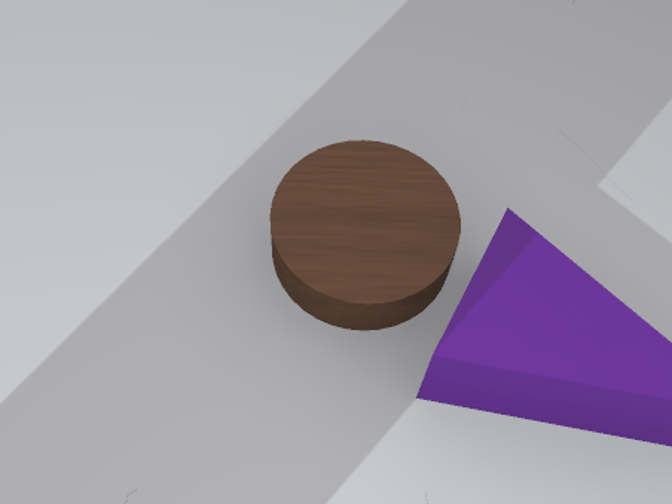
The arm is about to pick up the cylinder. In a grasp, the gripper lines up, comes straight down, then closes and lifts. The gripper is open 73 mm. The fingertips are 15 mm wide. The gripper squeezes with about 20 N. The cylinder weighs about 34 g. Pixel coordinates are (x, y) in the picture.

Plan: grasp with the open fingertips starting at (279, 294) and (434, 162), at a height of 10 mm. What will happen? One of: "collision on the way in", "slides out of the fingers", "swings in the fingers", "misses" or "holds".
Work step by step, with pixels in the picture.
Way in: clear.
The fingers overlap it by 10 mm from their tips.
Width at the pads: 59 mm
Once gripped, the pads press on it head-on.
Weight: about 34 g
Center of mass: (363, 232), 3 mm horizontally from the middle of where it's gripped
The pads can hold that.
Answer: holds
